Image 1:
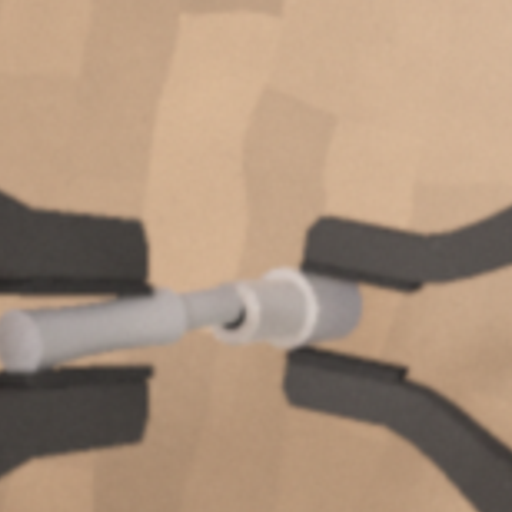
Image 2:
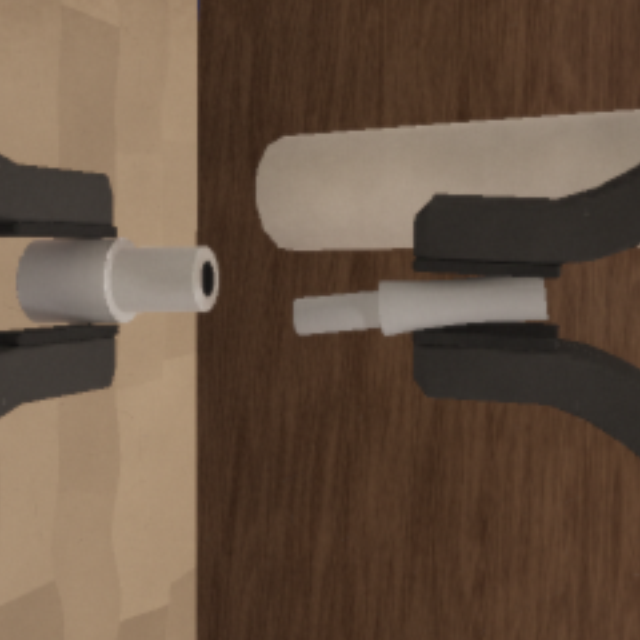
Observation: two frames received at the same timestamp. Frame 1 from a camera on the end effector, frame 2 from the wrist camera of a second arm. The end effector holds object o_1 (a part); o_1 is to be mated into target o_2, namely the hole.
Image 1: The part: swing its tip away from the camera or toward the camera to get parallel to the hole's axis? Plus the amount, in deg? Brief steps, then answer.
If it were straight, the part would be seen about 39° from end-on
It's seen about 42° from end-on
Its back end leans 42 - 39 = 3° away from the camera, so its tip points toward the camera
So: away, 3 degrees
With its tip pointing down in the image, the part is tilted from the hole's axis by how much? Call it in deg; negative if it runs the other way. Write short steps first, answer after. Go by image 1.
Tip at [228, 304]
30 mm back along its center line: [40, 338]
If it were straight, that would be at [47, 318]
The difference has a component of 19.7 px down in the image
At about 9.22 px/mm, that's 19.7 / 9.22 = 2.1 mm
Its back end leans asin(2.1 / 30) = 4° that way, so its tip points up in the image
So: -4
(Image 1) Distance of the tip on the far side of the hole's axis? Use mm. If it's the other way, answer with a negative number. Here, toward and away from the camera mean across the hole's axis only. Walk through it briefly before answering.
Image 1: tip at [228, 304], hole at [231, 312]
Image 2: tip at [297, 316], hole at [207, 278]
Let g be the gap along the axis, d the offset away from image 1's camera, and s the offset downward in image 1
s ≈ -1.3 mm
In image 1 it looks 0.2 mm out along the axis: 0.63 g + 0.78 d = 0.2
In image 2 it looks 11.4 mm out along the axis: 0.93 g + 0.34 d - 0.11 s = 11.4
Solving: g = 17.0 mm, d = -13.5 mm
So: -13.5
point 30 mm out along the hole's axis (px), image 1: [75, 326]
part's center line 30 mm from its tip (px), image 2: [522, 295]
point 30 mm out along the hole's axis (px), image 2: [408, 275]
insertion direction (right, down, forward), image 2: [-1.00, 0.02, 0.09]
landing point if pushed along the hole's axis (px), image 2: [174, 318]
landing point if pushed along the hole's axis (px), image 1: [304, 297]
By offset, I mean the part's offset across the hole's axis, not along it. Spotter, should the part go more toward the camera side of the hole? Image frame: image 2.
No
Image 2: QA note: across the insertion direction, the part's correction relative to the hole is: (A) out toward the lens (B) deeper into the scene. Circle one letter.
B
